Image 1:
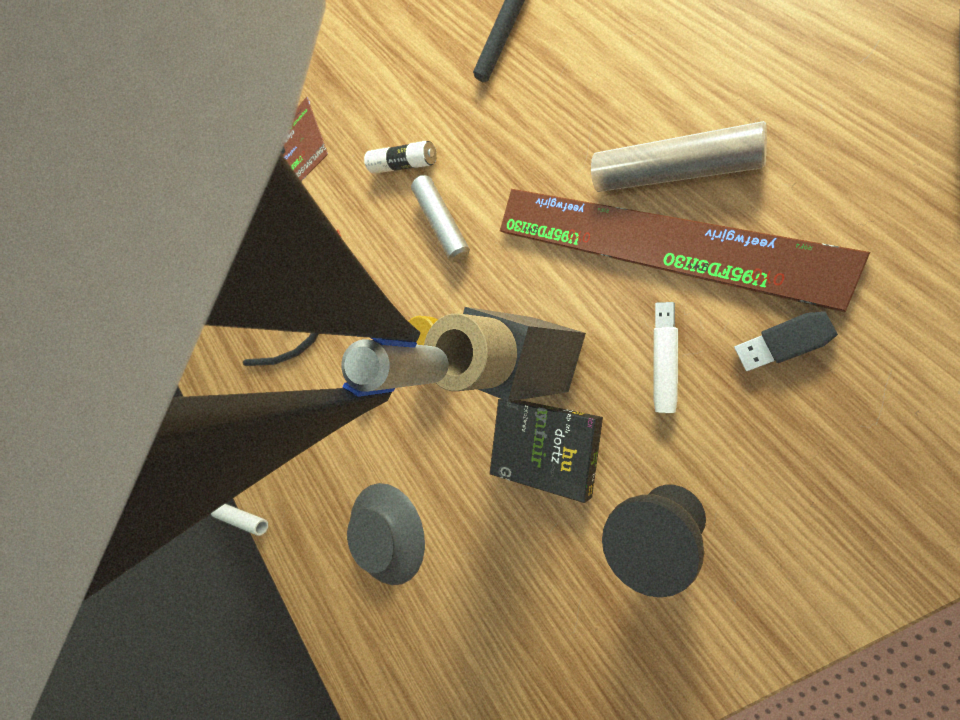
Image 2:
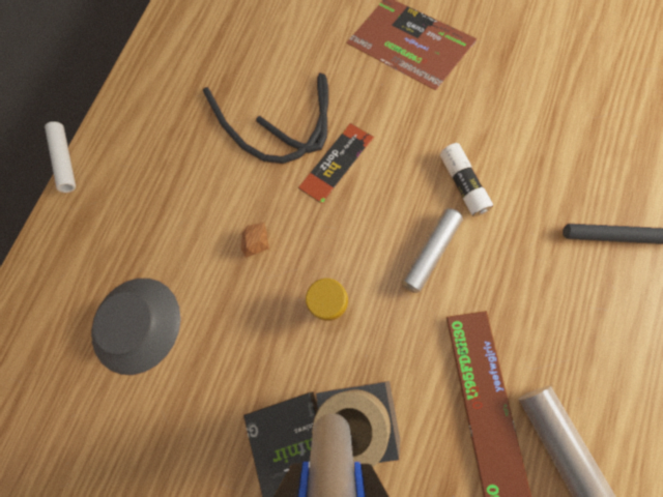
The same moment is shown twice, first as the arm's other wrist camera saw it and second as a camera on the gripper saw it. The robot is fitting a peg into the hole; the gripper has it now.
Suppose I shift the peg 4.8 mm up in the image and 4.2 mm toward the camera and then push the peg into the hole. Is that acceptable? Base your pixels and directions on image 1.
No. Swing the peg's tail end 19° away from the camera, pivoting on its tip. Then make that move, and slide it straight in.
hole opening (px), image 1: (453, 352)
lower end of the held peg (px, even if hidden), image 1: (432, 364)
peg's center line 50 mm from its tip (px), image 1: (376, 365)
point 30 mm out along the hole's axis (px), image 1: (402, 351)
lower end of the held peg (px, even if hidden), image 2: (331, 429)
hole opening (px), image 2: (349, 432)
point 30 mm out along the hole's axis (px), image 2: (339, 443)
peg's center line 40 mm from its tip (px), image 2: (331, 489)
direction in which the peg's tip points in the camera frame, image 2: [0.00, 0.00, 1.00]
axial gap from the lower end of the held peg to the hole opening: 8.2 mm
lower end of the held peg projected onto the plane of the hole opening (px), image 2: (334, 427)
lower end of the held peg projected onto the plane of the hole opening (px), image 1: (444, 364)
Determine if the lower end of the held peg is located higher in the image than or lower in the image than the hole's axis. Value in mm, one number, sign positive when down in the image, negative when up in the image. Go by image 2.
-1.7
